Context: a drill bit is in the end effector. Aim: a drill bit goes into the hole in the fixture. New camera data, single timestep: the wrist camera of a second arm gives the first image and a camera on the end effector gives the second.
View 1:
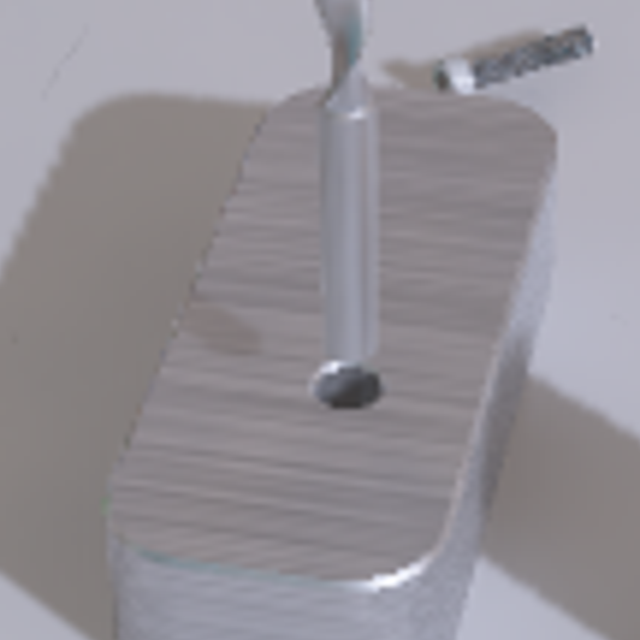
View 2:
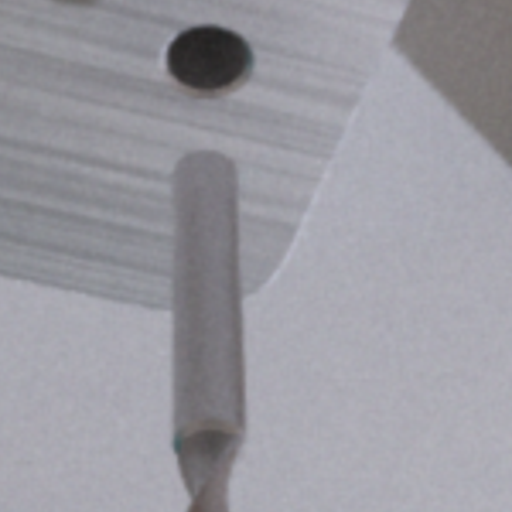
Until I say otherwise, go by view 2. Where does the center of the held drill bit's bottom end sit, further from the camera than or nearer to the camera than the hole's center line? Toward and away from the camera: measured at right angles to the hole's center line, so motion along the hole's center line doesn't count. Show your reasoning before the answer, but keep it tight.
View 2: leading end at [205, 170], hole at [206, 62]
View 1: leading end at [349, 351], hole at [348, 384]
Let g be the gap along the axis, d the offset away from view 2's camera, and s the offset to the right in view 2
s ≈ -0.3 mm
In view 2 it looks 9.0 mm out along the axis: 0.61 g + 0.79 d = 9.0
In view 1 it looks 3.4 mm out along the axis: 0.76 g - 0.65 d + 0.07 s = 3.4
Solving: g = 8.6 mm, d = 4.8 mm
Final answer: further
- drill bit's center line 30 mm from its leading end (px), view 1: [346, 106]
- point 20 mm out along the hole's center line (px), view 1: [346, 232]
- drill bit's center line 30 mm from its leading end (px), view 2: [210, 441]
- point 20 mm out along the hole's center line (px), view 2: [210, 219]
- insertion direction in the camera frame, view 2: [-0.03, -0.60, 0.80]
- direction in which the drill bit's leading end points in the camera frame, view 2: [-0.03, -0.60, 0.80]
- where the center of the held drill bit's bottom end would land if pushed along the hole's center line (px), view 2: [204, 106]
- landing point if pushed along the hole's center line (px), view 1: [350, 414]
